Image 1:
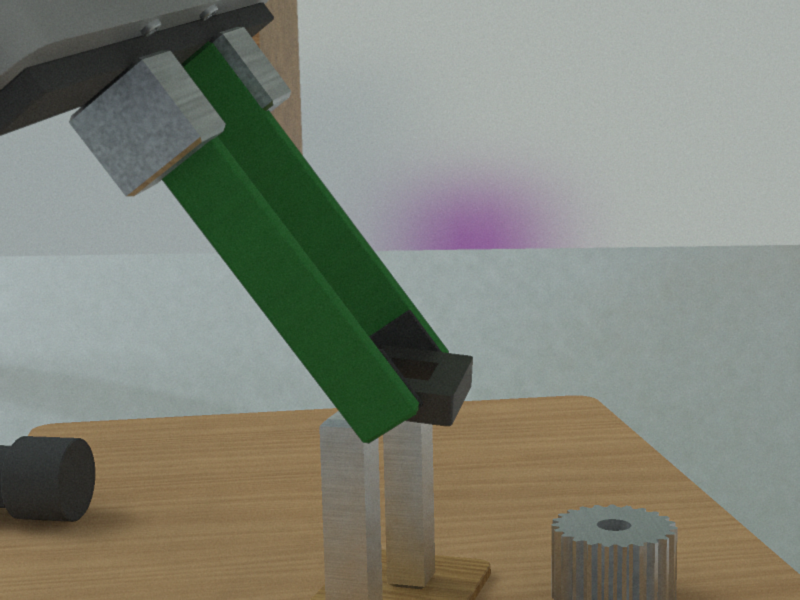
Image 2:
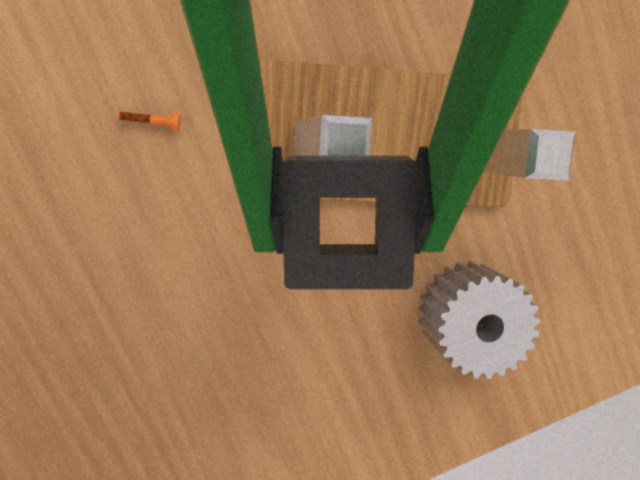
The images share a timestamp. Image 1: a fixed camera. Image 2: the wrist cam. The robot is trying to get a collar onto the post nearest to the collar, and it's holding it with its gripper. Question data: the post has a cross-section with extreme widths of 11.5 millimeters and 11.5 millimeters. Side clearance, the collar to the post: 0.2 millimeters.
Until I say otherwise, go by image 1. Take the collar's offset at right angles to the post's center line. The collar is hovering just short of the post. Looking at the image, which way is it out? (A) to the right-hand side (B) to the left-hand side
A

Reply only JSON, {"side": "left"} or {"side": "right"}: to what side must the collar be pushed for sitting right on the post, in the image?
{"side": "left"}

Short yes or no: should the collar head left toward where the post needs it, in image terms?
Yes

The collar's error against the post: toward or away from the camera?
Toward

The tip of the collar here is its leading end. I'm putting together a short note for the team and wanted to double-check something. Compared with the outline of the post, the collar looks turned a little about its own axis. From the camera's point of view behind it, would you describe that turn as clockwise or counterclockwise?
Counterclockwise

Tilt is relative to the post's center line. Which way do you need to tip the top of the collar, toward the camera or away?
away

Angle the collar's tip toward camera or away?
toward

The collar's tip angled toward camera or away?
away

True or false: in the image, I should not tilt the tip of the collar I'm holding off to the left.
True

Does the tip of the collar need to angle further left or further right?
Further right

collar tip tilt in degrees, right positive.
-3
